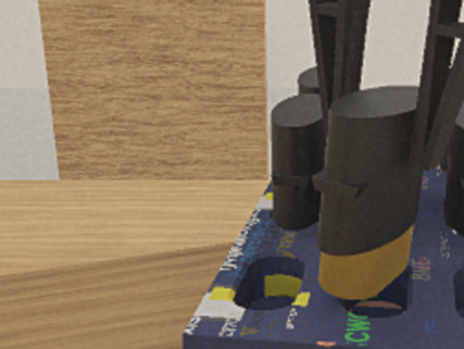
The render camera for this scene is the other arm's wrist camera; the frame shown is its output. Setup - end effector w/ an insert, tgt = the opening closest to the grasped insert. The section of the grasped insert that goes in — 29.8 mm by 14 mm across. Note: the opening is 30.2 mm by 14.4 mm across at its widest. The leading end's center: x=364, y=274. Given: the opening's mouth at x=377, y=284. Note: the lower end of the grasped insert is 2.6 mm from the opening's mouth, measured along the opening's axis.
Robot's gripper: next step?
Swing the insert's tail end 5 degrees left, pivoting on its leading end. Roll it 22 degrees counterclockwise, as seen from its tail end. Move the insert 3.0 mm right. Then guide it straight in.

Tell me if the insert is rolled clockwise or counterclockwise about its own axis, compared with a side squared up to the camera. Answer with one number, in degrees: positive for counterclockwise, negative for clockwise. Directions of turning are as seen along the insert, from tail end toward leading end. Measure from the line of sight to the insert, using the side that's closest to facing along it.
-23

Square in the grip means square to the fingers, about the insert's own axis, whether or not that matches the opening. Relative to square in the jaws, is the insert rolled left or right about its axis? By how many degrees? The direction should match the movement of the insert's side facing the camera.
6 degrees right
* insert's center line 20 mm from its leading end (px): x=374, y=192
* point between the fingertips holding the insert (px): x=380, y=154
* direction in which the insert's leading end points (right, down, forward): [-0.09, 0.93, 0.35]
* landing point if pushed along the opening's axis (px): x=364, y=284
